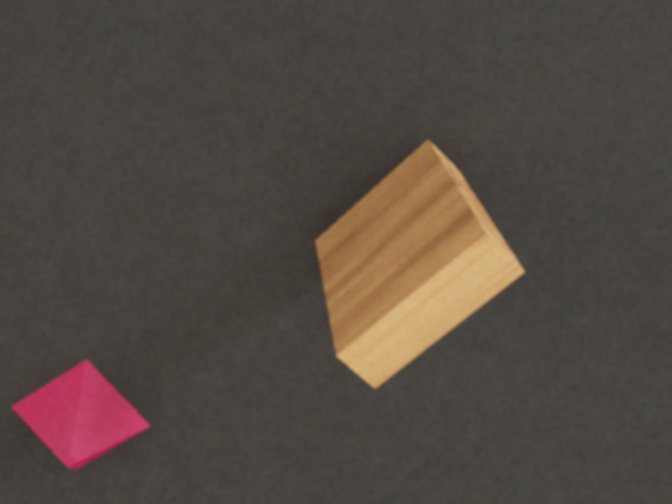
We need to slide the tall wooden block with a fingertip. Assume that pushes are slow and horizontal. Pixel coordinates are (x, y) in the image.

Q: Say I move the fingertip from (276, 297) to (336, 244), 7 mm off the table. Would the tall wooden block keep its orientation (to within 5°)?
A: Yes
